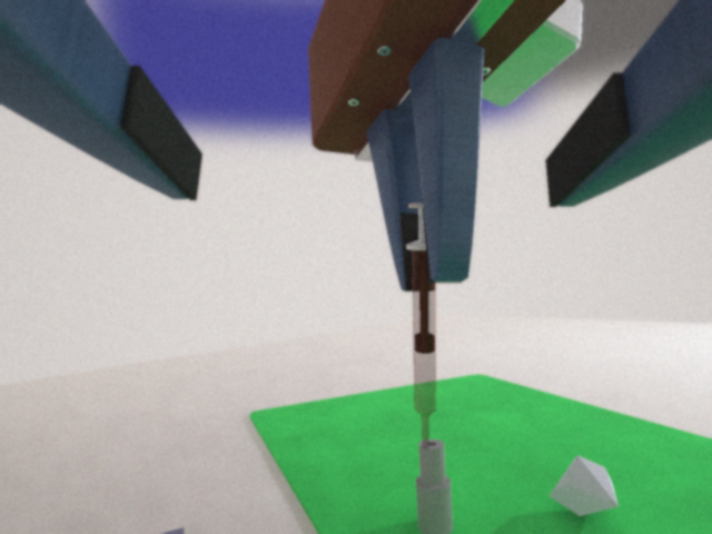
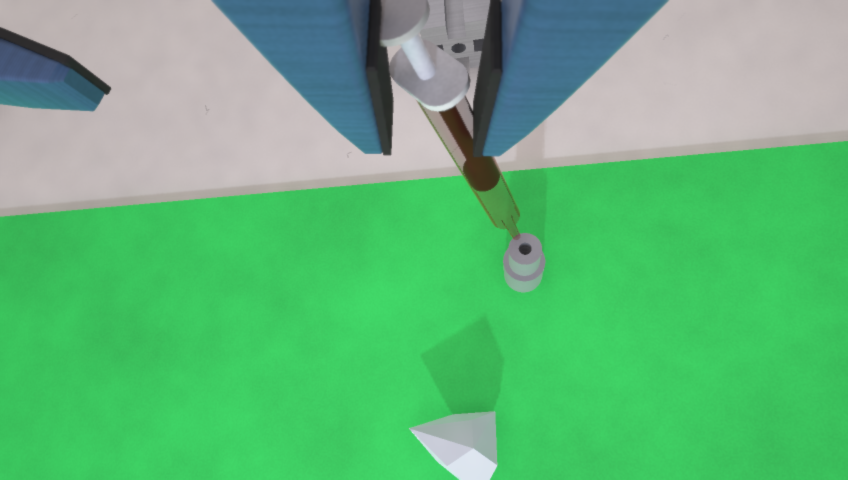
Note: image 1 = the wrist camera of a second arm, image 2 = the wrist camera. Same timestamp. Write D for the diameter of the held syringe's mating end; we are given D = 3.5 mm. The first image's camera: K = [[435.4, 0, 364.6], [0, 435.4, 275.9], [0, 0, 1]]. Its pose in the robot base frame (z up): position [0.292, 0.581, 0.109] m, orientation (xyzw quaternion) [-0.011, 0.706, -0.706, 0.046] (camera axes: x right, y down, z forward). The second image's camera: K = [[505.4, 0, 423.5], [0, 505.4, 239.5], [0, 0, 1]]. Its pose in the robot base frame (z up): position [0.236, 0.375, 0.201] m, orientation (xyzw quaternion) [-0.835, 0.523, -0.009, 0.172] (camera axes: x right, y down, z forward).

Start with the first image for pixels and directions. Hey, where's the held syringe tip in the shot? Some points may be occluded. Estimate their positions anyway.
(425, 447)
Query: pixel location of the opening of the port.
(431, 443)
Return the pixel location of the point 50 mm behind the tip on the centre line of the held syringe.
(424, 334)
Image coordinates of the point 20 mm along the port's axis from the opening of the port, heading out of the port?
(429, 397)
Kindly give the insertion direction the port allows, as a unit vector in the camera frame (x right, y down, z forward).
[0.05, 1.00, 0.00]
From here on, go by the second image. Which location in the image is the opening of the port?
(525, 248)
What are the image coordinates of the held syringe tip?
(516, 236)
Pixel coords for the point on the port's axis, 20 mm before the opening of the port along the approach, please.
(526, 229)
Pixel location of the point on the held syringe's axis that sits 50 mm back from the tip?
(478, 165)
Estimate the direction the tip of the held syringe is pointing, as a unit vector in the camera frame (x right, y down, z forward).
[0.35, 0.35, 0.87]
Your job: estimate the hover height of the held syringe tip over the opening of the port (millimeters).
0.4 mm
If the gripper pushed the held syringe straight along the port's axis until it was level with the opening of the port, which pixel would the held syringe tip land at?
(516, 236)
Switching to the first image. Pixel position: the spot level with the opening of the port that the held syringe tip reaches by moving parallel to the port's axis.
(425, 448)
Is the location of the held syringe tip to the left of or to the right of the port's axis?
Left
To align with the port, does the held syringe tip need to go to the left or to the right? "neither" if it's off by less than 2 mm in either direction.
Right
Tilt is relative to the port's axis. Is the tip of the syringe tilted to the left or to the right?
The tip is tilted to the left.
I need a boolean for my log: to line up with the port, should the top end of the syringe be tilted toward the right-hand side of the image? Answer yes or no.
no
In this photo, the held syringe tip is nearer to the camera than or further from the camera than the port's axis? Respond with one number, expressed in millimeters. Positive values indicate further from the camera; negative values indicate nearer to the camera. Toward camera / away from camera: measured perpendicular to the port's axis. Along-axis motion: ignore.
-4.5
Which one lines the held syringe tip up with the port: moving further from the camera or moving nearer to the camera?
Further
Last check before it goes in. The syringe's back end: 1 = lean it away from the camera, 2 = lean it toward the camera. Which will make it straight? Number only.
1
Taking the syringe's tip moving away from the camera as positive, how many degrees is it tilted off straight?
12°
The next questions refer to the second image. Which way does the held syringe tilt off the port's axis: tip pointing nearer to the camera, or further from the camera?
Nearer
